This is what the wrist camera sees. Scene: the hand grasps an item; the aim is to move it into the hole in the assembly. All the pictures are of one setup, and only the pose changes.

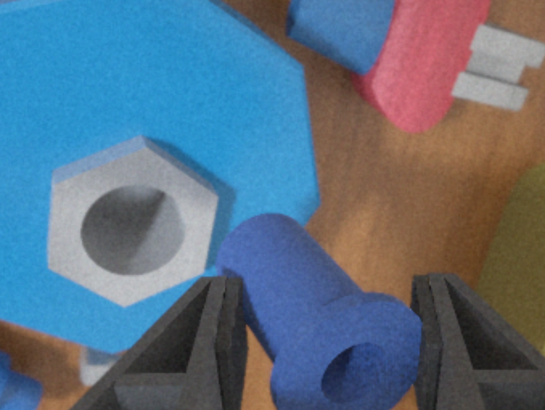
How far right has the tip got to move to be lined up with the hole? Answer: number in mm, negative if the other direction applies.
-15.8
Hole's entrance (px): [134, 232]
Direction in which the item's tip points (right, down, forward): [-0.43, -0.50, 0.75]
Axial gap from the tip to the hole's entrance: 14.9 mm

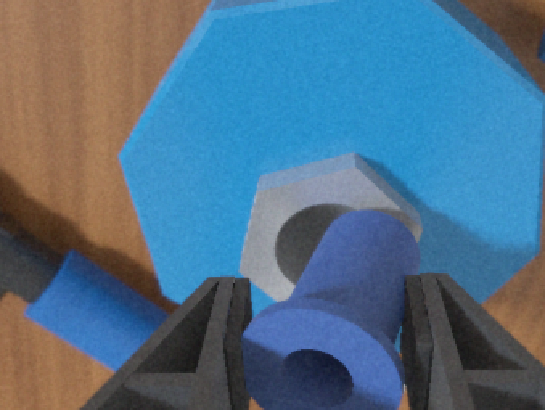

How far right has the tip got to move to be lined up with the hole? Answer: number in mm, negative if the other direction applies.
-6.0
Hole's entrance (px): [328, 251]
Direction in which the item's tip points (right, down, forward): [0.30, -0.54, 0.78]
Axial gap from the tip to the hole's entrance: 2.2 mm

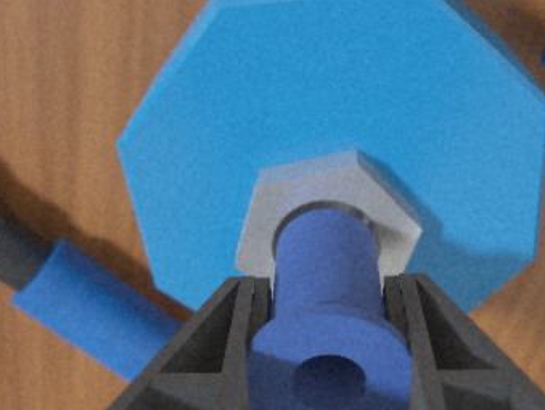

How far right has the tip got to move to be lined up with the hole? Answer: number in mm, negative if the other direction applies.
0.0
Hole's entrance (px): [326, 248]
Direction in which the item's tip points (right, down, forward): [0.02, -0.57, 0.82]
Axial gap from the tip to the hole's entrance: 1.1 mm

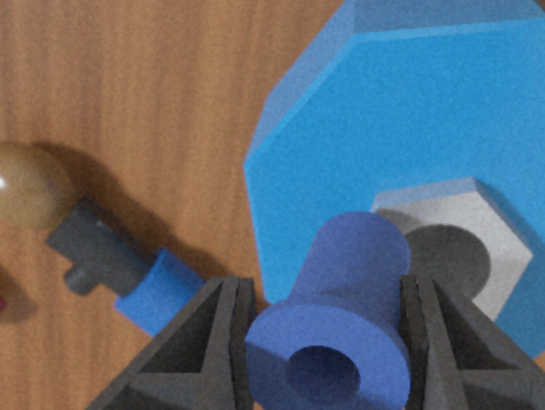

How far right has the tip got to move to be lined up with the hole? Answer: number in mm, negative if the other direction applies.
11.0
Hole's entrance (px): [437, 269]
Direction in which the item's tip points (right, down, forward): [0.23, -0.52, 0.82]
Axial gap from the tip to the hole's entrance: 4.3 mm

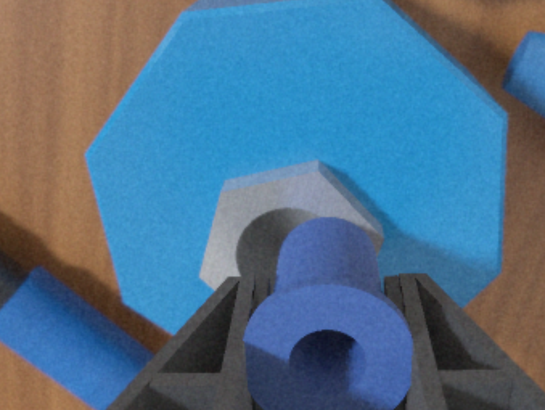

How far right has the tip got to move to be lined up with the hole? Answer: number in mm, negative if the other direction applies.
-5.5
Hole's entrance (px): [290, 258]
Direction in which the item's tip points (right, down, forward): [0.03, -0.42, 0.90]
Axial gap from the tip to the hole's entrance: 0.5 mm

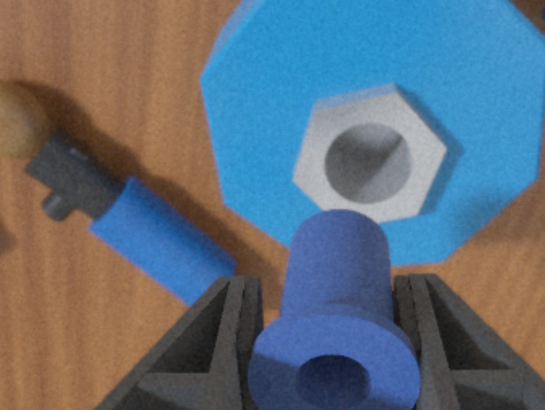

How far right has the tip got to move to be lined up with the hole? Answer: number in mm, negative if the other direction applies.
5.8
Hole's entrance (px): [368, 165]
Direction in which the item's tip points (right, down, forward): [0.07, -0.57, 0.82]
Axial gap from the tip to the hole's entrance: 29.3 mm

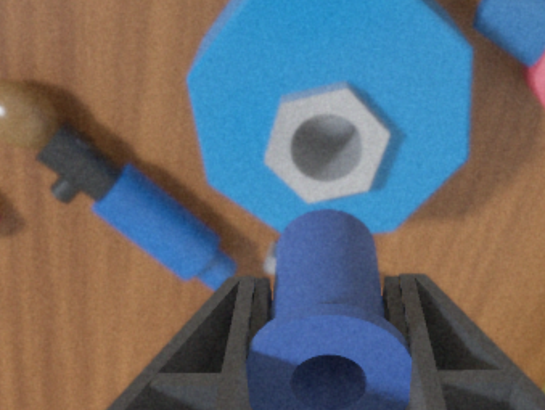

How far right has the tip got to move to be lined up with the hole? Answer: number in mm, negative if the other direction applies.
1.2
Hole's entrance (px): [326, 148]
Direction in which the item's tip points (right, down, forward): [0.02, -0.57, 0.82]
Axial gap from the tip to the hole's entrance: 55.1 mm

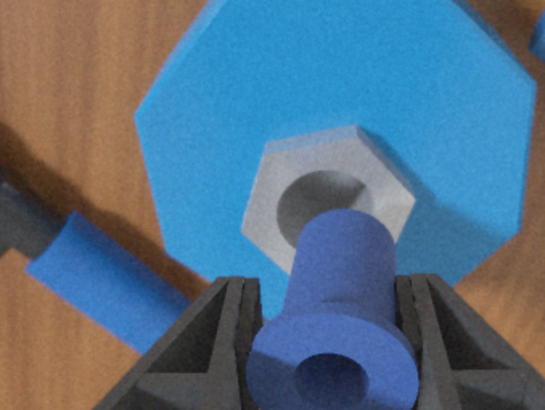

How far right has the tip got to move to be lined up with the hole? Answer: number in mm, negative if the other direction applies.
-2.6
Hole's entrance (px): [326, 216]
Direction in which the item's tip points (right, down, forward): [0.11, -0.56, 0.82]
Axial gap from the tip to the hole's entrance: 10.8 mm
